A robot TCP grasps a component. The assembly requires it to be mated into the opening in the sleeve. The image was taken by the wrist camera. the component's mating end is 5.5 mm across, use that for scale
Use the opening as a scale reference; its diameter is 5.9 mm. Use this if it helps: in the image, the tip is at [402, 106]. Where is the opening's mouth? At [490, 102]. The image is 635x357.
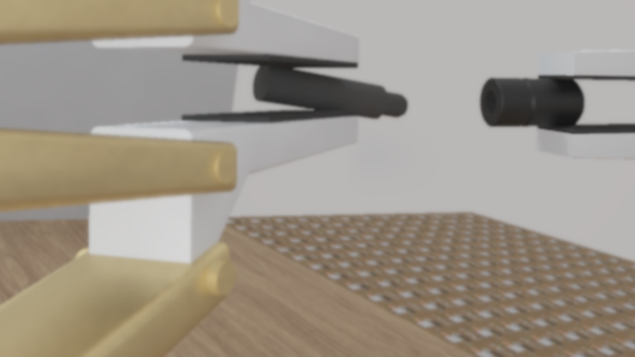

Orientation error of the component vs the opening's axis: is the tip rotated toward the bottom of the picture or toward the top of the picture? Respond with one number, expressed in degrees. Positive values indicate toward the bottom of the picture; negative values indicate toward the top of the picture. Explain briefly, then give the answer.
Tip at [402, 106]
30 mm back along its center line: [282, 85]
If it were straight, that would be at [268, 106]
The difference has a component of 20.5 px toward the top of the picture
At about 4.85 px/mm, that's 20.5 / 4.85 = 4.2 mm
Its rear end leans asin(4.2 / 30) = 8° that way, so its tip points toward the bottom of the picture
So: +8
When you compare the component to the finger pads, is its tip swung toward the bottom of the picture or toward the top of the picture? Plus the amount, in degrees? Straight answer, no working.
8° down
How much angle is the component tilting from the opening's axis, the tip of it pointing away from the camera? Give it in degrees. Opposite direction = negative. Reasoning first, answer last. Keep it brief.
If it were straight, the component would be seen about 70° from end-on
It's seen about 54° from end-on
Its rear end leans 70 - 54 = 16° nearer to the camera, so its tip points further from the camera
So: +16
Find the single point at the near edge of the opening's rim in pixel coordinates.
[495, 102]
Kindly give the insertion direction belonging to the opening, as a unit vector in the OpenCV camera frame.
[0.92, 0.01, 0.39]
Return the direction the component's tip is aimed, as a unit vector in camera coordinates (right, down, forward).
[0.77, 0.16, 0.62]
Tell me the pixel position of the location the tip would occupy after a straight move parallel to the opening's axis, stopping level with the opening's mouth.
[491, 106]
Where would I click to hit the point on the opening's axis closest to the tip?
[401, 102]
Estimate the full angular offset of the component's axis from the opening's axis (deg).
18
